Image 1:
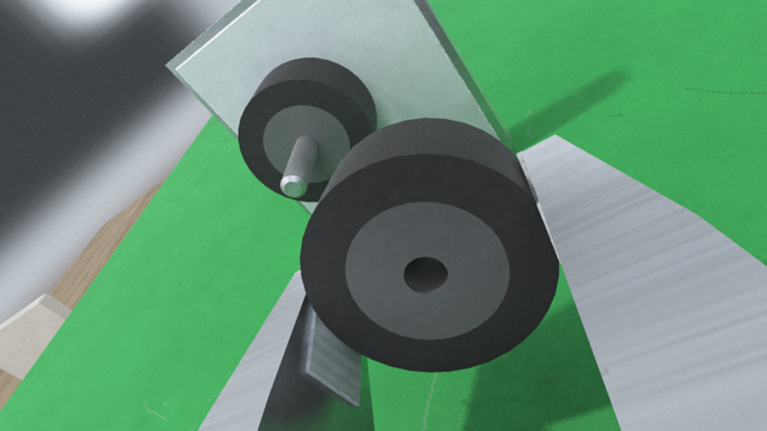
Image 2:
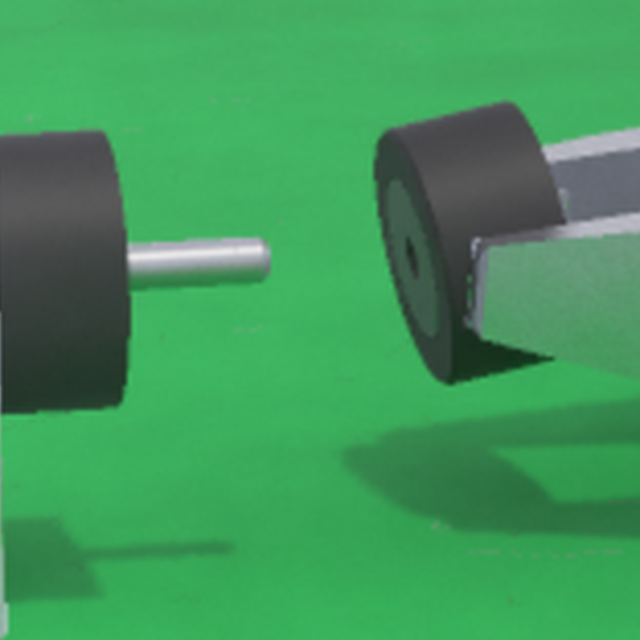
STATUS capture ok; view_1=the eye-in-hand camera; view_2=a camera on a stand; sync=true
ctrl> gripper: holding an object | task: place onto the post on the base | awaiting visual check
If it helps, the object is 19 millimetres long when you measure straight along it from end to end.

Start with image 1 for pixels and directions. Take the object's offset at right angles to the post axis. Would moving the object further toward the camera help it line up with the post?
No

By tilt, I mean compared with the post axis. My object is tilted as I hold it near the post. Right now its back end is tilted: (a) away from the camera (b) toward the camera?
b

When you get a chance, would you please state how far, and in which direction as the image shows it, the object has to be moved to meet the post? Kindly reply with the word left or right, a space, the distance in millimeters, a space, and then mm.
left 29.1 mm

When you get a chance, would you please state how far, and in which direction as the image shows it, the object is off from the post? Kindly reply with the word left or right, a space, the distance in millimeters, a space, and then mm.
right 29.1 mm

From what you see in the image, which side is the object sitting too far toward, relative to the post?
The right

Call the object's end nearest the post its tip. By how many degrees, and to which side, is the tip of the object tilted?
6° to the right

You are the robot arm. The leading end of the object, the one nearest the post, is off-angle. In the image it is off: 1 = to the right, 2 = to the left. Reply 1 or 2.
1
